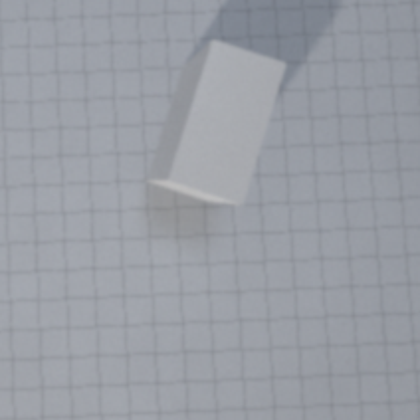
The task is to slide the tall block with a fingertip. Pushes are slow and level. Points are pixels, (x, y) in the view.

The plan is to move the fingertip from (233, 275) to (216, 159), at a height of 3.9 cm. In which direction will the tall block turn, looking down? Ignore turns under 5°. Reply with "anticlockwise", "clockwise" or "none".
none
